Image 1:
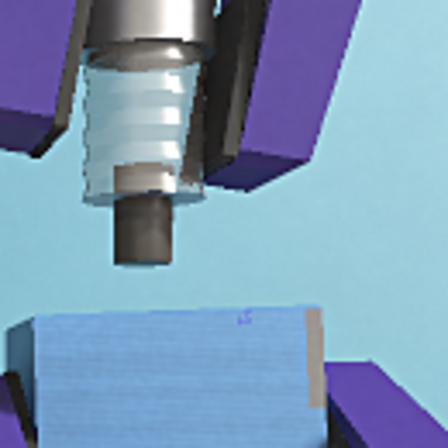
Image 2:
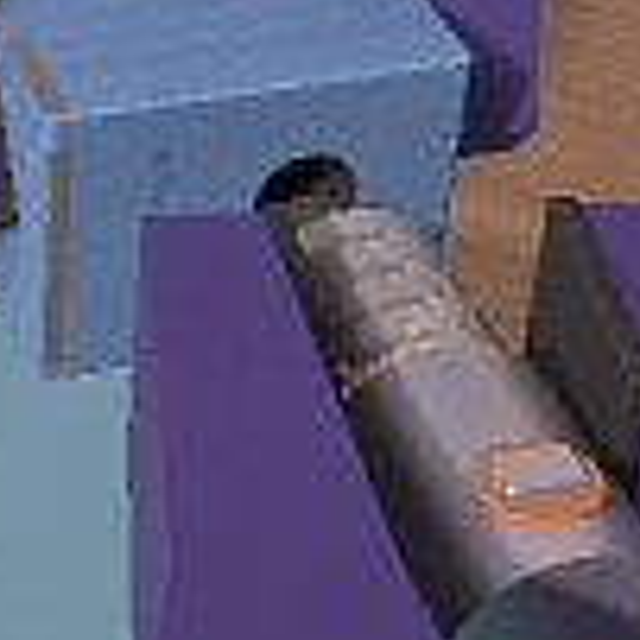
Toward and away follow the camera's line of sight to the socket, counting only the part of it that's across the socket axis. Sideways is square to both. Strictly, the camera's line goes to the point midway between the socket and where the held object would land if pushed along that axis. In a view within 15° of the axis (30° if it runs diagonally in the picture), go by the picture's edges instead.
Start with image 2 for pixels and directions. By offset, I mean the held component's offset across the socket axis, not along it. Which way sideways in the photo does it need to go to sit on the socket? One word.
right
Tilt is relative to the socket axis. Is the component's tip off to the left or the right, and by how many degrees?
The right, 2.0°
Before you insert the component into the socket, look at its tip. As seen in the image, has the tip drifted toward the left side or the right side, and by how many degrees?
The right side, 2.0 degrees
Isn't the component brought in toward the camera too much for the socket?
Yes
